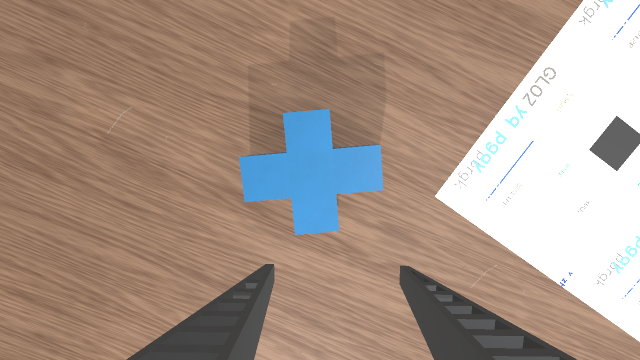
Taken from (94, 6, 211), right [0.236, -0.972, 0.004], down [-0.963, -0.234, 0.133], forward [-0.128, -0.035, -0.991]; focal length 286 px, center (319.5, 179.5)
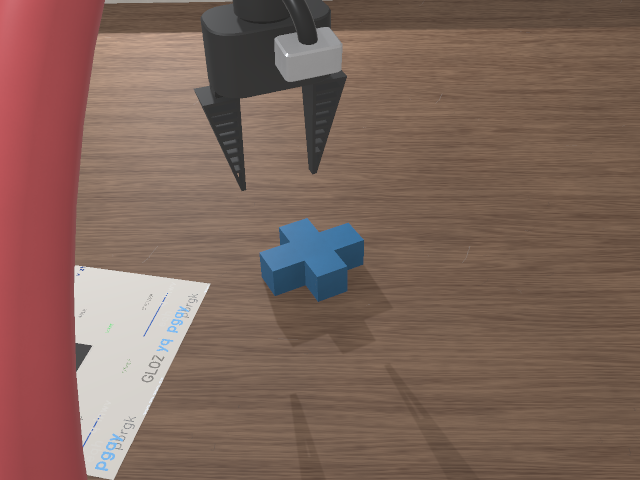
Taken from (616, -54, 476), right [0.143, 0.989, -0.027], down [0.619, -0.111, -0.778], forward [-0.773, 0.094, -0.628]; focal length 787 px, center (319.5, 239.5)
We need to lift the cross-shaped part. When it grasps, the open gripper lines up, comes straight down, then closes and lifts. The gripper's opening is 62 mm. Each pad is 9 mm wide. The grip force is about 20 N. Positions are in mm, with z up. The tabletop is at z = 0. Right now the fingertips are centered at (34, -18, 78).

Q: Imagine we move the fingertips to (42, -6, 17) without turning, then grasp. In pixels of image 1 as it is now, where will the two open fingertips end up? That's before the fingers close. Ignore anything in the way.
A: (273, 218) and (361, 219)

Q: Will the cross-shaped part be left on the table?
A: No.
